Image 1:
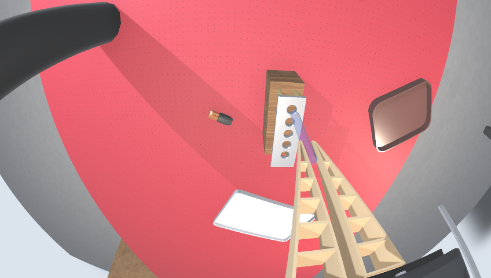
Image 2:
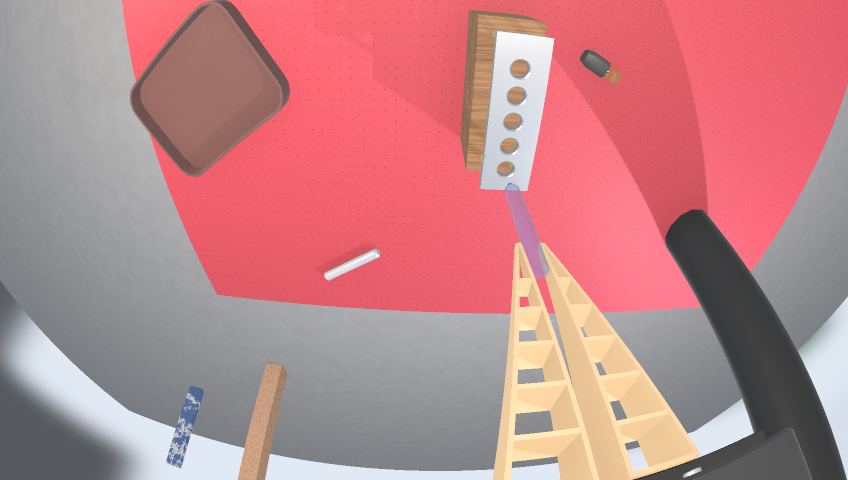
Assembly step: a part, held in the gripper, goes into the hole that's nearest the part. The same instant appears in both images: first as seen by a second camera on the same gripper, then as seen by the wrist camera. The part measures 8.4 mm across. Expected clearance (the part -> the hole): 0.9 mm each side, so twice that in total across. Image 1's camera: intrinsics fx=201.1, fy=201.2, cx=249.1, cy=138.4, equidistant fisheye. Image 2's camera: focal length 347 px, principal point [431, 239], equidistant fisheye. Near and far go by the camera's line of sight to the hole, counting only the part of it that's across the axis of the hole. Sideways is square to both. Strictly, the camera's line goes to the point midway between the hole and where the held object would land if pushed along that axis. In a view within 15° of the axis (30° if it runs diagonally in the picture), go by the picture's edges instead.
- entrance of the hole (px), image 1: [291, 109]
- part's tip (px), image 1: [293, 111]
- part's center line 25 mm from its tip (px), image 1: [298, 124]
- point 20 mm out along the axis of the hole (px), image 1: [295, 118]
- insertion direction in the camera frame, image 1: [0.00, -0.56, 0.83]
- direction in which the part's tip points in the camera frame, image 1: [-0.01, -0.60, 0.80]
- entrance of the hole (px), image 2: [505, 169]
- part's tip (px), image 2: [509, 184]
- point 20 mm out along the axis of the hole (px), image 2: [512, 187]
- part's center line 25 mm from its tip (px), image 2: [518, 207]
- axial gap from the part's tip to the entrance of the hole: 11 mm
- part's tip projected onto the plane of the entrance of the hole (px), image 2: [506, 174]
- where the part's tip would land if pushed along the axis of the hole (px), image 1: [291, 106]
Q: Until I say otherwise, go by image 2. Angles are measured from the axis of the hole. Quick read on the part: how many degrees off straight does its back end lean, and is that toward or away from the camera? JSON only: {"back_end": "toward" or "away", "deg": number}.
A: {"back_end": "toward", "deg": 3}
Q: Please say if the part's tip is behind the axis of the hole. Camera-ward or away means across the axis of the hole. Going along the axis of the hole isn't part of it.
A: yes
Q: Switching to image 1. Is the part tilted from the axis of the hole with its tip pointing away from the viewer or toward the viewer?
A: toward
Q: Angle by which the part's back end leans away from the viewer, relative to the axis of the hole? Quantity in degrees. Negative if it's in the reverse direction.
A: 3
